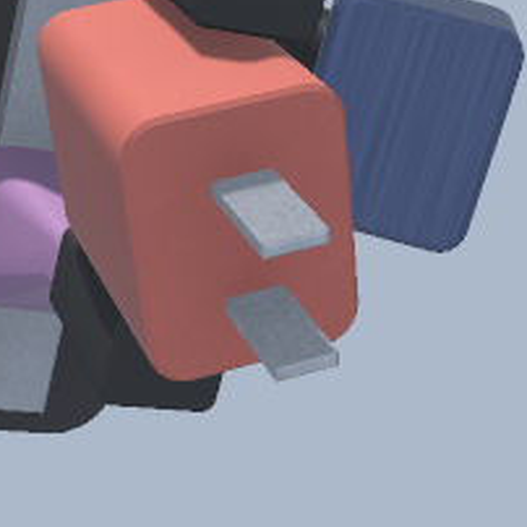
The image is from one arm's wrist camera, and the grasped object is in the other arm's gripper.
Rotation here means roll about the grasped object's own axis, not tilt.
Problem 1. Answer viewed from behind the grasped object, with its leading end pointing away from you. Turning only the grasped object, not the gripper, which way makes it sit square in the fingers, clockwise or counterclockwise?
counterclockwise
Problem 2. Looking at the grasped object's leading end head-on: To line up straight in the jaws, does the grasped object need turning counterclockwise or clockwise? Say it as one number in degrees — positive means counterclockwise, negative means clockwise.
-21
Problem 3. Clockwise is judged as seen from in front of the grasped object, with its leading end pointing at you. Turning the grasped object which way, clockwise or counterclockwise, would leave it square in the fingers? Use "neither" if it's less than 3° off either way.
clockwise
